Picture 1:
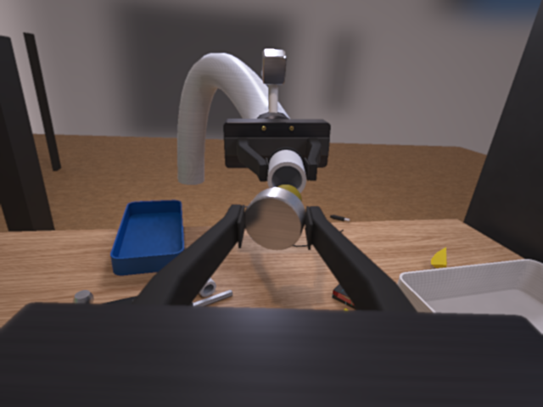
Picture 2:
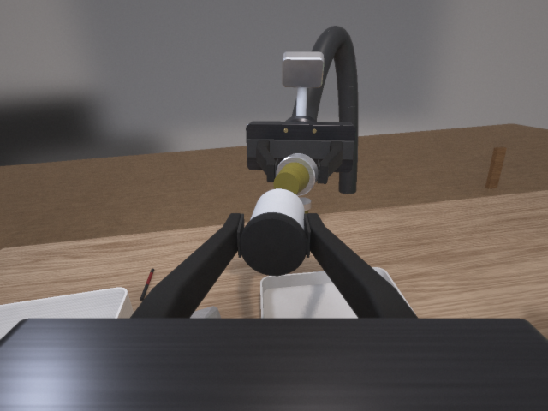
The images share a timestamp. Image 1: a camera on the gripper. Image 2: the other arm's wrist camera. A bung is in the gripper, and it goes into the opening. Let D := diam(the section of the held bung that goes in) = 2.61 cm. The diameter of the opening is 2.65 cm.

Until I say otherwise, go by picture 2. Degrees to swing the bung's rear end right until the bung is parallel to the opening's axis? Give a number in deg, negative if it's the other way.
-14

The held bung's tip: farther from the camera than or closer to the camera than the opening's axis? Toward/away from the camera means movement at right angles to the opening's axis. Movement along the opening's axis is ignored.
Closer

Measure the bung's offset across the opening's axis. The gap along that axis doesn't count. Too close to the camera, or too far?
Too close.
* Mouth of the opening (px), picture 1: [286, 180]
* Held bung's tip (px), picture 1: [286, 198]
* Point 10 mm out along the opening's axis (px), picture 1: [287, 184]
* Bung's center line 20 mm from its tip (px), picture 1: [280, 210]
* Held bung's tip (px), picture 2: [286, 185]
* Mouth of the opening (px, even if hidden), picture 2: [279, 212]
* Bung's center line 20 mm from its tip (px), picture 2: [292, 178]
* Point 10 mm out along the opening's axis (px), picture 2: [280, 206]
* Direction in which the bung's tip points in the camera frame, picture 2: [-0.33, 0.35, -0.87]
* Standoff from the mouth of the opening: 47.6 mm
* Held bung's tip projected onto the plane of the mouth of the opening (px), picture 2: [281, 208]
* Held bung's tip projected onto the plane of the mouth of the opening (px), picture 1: [285, 177]
